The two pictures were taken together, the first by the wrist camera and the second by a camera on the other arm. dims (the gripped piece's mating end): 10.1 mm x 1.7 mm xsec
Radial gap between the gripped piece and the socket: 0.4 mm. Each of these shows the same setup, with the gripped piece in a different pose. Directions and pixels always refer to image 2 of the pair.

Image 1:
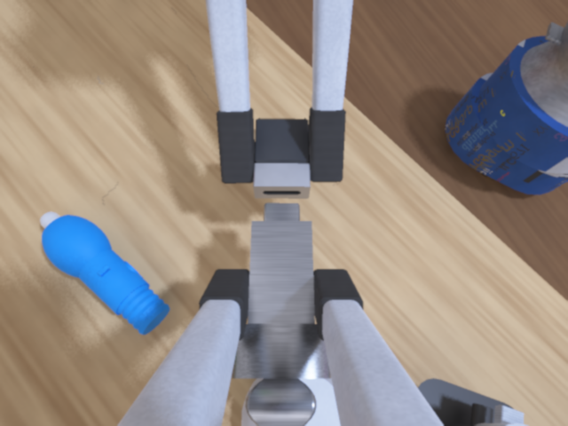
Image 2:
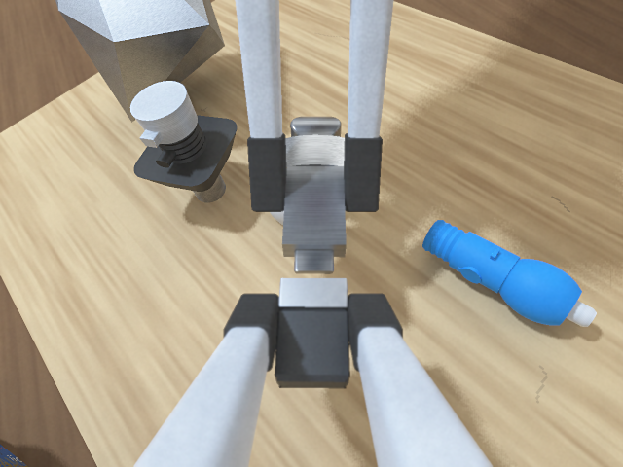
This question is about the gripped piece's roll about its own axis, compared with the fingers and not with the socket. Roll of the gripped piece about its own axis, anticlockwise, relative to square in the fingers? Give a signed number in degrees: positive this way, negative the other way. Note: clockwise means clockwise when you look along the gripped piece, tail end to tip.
0

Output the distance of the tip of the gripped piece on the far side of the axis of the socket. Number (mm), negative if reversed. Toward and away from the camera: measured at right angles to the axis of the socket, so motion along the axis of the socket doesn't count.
0

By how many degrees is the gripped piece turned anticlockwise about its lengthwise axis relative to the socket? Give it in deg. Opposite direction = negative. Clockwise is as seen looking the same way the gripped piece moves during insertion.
0

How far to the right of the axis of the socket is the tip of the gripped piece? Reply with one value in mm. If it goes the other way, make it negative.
0

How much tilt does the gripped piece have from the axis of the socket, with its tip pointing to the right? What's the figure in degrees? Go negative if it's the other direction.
0

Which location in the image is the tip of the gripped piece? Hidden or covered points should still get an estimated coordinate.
[313, 272]

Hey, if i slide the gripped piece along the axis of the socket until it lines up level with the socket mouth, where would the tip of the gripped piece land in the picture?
[313, 285]

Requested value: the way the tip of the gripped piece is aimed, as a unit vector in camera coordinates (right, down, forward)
[-0.01, 0.84, -0.55]

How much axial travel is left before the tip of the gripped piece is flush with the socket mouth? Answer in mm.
4 mm

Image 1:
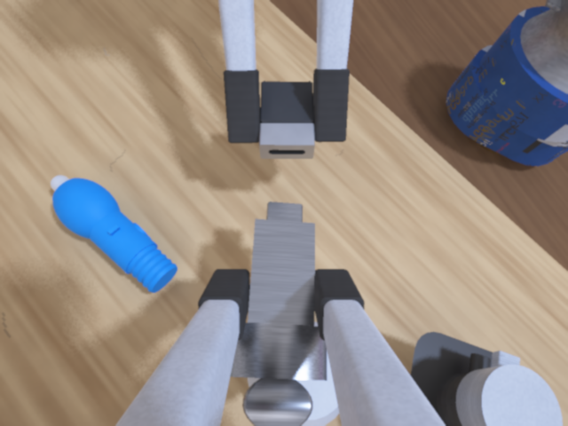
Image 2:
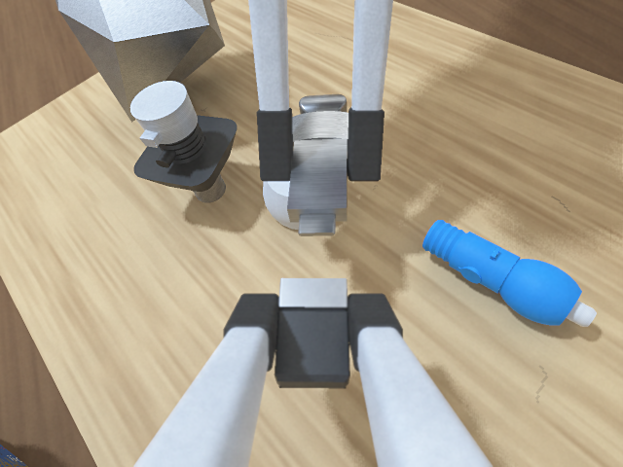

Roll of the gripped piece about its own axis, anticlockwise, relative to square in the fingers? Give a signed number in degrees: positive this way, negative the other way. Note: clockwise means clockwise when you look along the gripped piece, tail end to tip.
-5

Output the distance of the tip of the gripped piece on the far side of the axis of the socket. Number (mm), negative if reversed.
+1

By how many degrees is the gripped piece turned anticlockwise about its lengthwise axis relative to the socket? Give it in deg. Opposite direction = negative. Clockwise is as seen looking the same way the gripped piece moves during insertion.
-5

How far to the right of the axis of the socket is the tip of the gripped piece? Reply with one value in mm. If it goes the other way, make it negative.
+1

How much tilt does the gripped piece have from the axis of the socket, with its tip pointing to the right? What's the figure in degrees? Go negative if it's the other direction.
-2

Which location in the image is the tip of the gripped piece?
[316, 234]

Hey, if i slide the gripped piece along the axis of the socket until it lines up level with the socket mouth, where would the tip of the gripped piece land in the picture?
[315, 287]

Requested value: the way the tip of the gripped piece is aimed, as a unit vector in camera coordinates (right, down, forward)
[-0.05, 0.84, -0.55]

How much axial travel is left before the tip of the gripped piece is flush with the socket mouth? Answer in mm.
16 mm

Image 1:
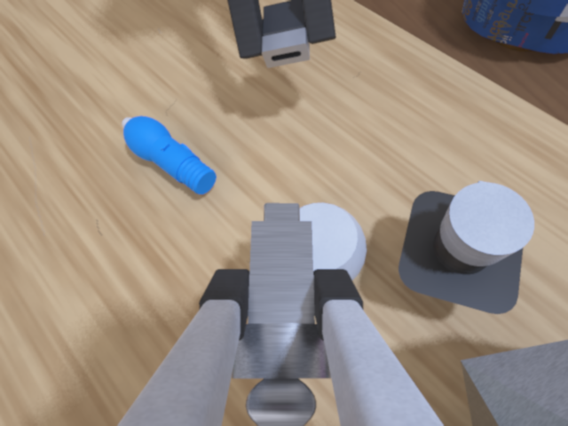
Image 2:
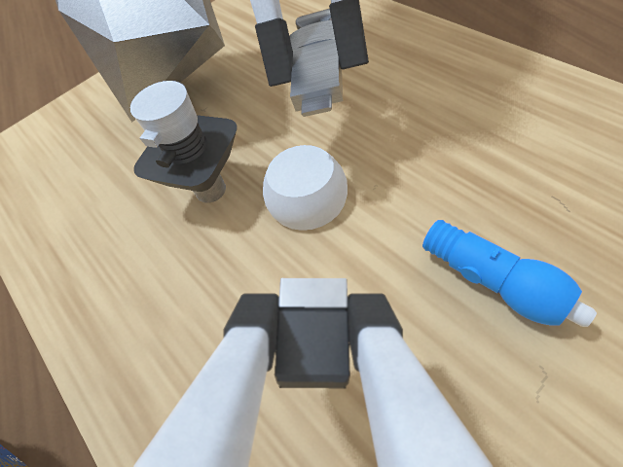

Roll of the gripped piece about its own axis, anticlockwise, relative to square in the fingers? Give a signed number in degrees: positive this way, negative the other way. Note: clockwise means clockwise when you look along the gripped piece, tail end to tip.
0

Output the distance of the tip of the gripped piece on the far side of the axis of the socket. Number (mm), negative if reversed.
-4

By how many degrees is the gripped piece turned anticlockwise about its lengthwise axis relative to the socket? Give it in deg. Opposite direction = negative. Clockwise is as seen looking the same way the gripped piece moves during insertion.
-15

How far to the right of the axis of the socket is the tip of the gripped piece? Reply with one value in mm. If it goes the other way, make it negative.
0

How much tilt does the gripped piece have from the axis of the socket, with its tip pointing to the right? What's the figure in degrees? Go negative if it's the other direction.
0

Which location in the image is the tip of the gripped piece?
[316, 112]

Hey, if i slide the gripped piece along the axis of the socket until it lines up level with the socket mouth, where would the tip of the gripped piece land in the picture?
[314, 278]

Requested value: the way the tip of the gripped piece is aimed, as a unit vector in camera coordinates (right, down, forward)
[-0.01, 0.83, -0.55]

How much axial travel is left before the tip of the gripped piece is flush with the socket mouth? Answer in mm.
60 mm
